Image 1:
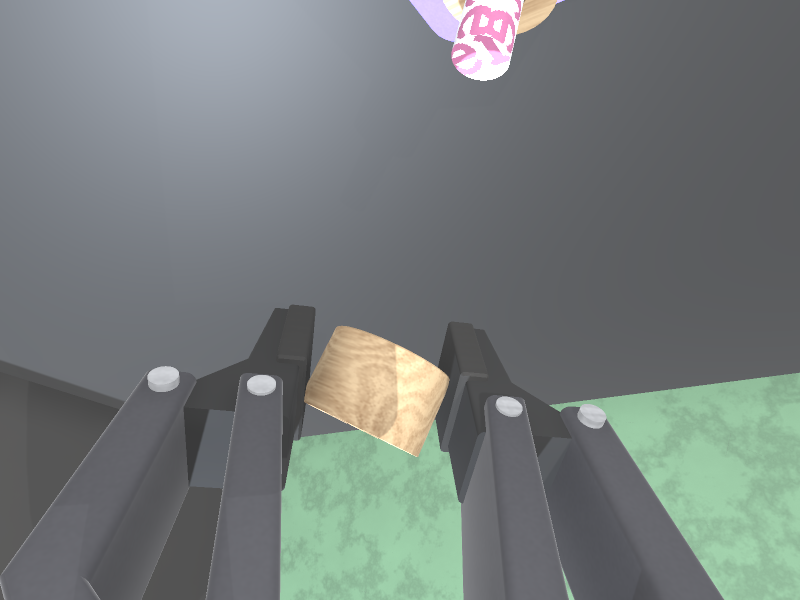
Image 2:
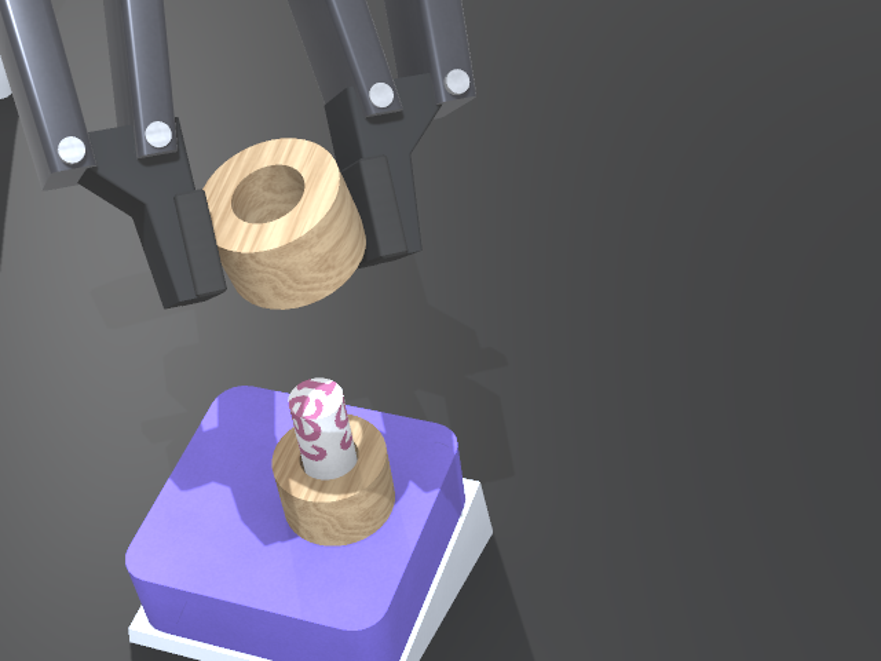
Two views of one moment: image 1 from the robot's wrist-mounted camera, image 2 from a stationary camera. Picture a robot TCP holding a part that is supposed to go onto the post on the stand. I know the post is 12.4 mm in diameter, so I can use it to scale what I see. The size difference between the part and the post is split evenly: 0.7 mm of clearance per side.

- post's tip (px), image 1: (480, 58)
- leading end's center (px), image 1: (393, 354)
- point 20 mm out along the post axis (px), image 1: (460, 138)
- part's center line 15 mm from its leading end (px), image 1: (361, 420)
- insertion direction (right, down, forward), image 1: [0.24, -0.93, 0.29]
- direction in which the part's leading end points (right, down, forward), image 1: [0.42, -0.87, 0.26]
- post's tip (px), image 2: (315, 398)
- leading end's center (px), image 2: (297, 253)
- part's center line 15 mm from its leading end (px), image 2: (271, 200)
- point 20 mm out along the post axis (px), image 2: (300, 335)
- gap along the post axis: 61.4 mm
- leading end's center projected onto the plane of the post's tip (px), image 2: (345, 463)
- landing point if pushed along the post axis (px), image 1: (453, 117)
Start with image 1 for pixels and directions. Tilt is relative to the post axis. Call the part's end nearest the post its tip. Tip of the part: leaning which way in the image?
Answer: Right
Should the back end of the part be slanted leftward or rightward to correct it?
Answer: It should be slanted rightward.
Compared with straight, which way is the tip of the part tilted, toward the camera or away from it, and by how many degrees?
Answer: Toward the camera, 1.8°
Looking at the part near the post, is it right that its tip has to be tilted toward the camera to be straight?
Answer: No
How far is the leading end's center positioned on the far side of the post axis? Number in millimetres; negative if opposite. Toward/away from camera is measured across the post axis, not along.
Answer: 20.7
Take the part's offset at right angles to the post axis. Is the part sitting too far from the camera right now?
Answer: Yes
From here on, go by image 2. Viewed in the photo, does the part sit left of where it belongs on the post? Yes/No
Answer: No
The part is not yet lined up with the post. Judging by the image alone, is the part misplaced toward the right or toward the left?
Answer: Toward the right
